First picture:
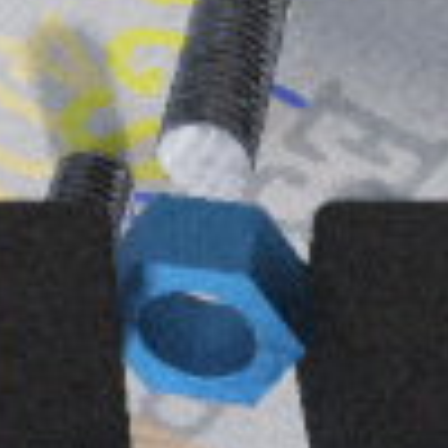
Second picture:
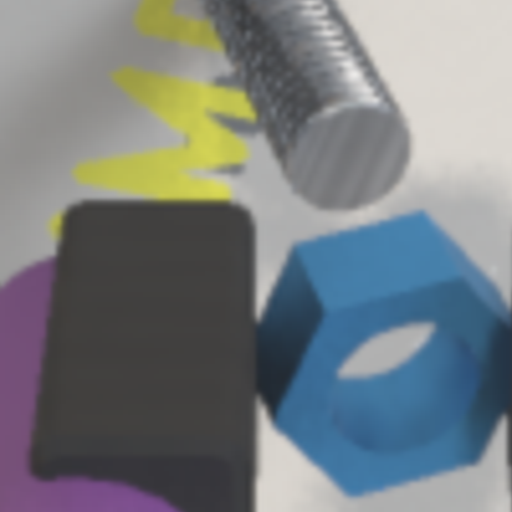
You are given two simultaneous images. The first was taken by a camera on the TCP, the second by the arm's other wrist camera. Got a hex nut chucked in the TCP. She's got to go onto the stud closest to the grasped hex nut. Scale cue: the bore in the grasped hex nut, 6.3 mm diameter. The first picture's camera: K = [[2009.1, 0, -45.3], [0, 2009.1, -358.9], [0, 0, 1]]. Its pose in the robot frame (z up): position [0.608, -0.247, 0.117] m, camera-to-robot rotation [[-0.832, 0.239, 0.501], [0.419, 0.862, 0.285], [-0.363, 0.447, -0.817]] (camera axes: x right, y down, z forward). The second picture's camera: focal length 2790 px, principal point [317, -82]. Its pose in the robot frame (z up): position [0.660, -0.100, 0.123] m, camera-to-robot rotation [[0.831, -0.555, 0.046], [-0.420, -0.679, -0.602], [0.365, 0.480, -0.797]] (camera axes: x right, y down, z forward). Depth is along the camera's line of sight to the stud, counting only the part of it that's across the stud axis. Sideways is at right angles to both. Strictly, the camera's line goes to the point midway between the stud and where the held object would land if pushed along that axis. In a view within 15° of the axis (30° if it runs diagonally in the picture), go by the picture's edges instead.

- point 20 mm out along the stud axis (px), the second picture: [501, 440]
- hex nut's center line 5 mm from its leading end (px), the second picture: [404, 388]
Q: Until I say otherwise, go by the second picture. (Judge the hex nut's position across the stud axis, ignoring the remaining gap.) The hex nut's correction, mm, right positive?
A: 2.4 mm
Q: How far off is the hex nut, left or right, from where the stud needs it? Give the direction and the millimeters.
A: 2.4 mm left
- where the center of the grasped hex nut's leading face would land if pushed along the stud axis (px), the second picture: [310, 200]
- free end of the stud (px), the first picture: [204, 161]
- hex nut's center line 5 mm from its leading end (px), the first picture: [196, 333]
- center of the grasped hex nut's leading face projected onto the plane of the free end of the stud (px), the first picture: [238, 144]
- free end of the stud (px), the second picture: [351, 159]
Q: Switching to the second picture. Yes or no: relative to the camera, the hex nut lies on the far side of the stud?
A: Yes
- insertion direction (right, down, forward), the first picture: [0.27, -0.50, 0.82]
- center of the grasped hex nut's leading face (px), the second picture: [368, 315]
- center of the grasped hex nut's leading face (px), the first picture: [212, 260]
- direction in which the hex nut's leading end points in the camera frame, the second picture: [-0.27, -0.46, 0.85]
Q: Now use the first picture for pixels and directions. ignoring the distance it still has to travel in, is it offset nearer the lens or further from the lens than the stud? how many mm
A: nearer the lens, 2.0 mm
